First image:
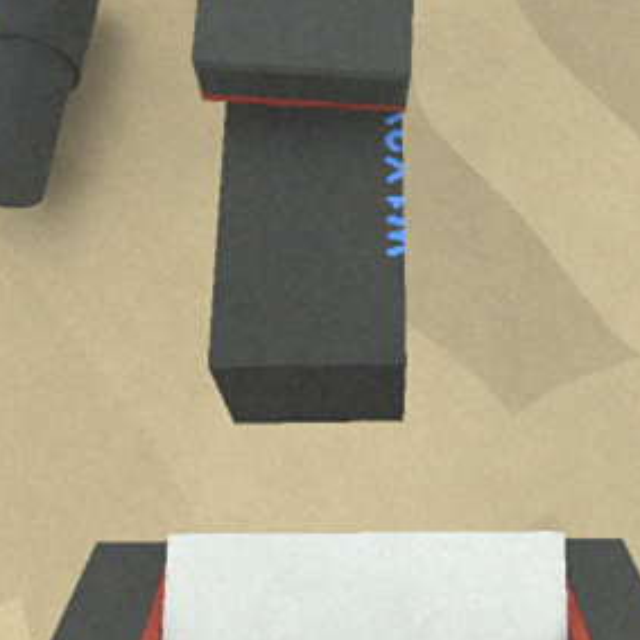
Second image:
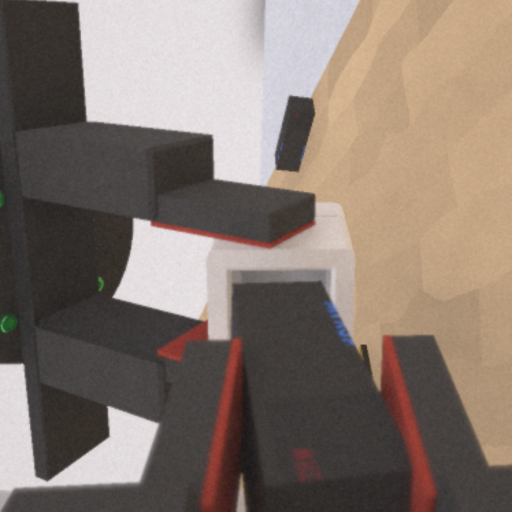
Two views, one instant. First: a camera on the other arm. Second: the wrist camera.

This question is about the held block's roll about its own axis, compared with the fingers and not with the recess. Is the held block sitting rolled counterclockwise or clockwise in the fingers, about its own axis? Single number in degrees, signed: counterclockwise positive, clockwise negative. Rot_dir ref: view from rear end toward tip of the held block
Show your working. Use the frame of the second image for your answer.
Across its tip, its midline runs from (230, 325) to (318, 321)
Square in the fingers, that would run from (230, 327) to (318, 319)
So it's rolled about 3° clockwise
=> -3
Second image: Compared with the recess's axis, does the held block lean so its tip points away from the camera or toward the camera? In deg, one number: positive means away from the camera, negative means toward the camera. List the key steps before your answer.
If it were straight, the held block would be seen about 26° from end-on
It's seen about 26° from end-on
Its rear end leans 26 - 26 = 0°
=> 0
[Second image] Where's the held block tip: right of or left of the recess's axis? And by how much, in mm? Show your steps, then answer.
Tip at (275, 323), recess at (281, 317)
Gap along the axis ≈ 13.0 mm
Pushed straight in, it lands at (277, 296)
Its miss has a component of 5.5 px left
Scale that way ≈ 4.64 px/mm
Offset = 5.5 / 4.64 = 1.2 mm
=> left, 1.2 mm
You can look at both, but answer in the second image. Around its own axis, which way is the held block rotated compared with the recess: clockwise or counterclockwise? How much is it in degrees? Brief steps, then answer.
Across its tip, its midline runs from (230, 325) to (318, 321)
Matched to the recess, that would run from (230, 327) to (318, 319)
So it's rolled about 3° clockwise
=> clockwise, 3°
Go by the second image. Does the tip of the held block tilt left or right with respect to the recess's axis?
left
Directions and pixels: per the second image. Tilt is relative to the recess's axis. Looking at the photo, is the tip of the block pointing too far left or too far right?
It's pointing too far left.
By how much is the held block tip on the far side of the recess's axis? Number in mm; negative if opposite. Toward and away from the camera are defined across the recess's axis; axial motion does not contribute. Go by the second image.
-5.0
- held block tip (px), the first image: (313, 396)
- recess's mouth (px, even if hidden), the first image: (365, 538)
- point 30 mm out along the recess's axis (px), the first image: (369, 229)
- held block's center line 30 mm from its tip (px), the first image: (320, 127)
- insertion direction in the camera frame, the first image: [0.01, 0.96, -0.28]
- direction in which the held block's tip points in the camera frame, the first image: [0.03, 0.91, -0.42]
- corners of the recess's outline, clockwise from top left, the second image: (230, 272), (331, 271), (329, 361), (232, 363)
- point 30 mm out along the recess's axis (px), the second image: (277, 394)
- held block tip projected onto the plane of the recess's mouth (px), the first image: (310, 538)
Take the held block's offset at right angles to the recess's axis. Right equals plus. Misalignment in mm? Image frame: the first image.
-5.0 mm
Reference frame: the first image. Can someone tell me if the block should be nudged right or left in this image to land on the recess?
It should be nudged right.
